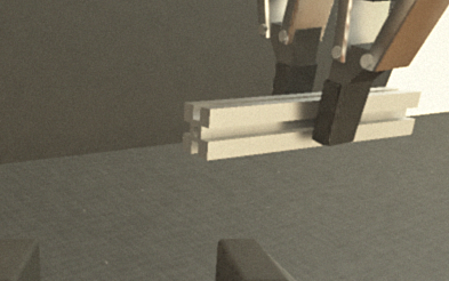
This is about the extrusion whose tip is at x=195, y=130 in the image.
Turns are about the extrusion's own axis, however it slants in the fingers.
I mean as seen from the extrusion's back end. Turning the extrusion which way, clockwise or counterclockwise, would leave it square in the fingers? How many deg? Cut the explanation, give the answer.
9° counterclockwise
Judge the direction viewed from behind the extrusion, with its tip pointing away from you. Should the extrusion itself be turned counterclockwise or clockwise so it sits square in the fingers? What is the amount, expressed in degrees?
9° counterclockwise
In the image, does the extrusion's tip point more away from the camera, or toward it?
toward
